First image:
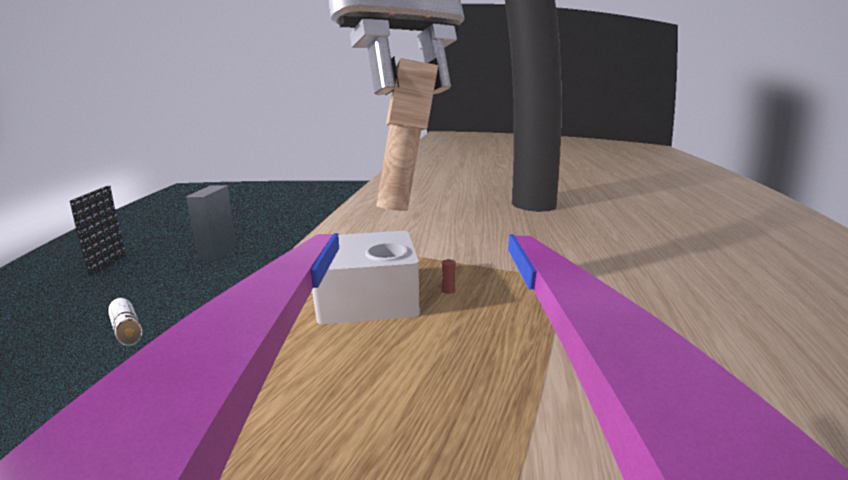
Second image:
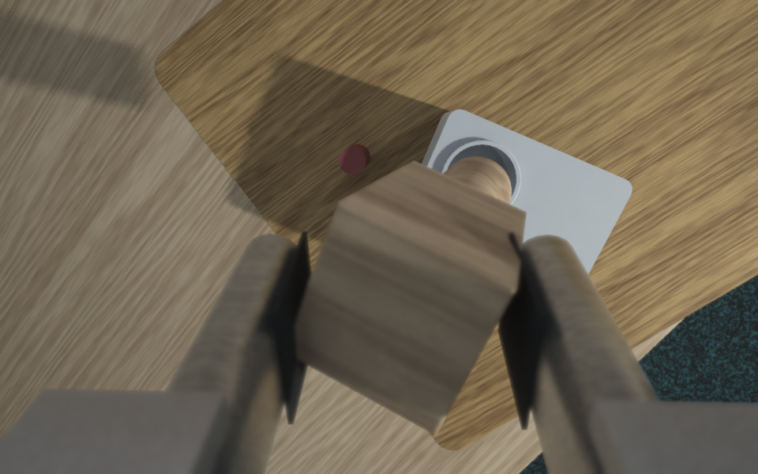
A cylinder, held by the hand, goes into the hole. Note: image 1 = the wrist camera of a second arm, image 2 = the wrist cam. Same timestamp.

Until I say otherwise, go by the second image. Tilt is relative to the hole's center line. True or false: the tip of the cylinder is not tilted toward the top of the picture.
False
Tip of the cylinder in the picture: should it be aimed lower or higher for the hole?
lower
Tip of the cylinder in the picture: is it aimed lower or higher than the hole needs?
higher
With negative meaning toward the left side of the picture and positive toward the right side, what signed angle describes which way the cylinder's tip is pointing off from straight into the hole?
+13.9°
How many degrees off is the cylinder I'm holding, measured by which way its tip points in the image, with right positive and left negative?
13.9°
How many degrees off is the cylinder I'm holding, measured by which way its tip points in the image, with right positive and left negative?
13.9°
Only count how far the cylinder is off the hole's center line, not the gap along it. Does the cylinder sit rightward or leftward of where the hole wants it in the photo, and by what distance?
Leftward, 6.9 mm
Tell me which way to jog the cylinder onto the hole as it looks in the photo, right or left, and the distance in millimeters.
Right, 6.9 millimeters
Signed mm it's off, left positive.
6.9 mm
